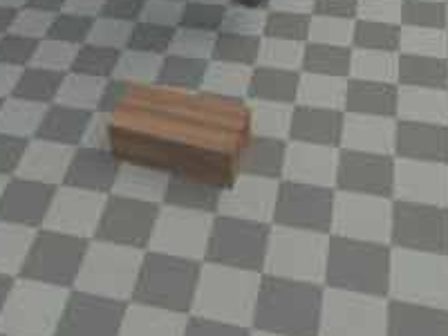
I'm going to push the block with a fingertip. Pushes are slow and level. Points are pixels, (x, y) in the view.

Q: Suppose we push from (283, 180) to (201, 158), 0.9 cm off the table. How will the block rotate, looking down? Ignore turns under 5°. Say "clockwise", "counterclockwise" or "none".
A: clockwise
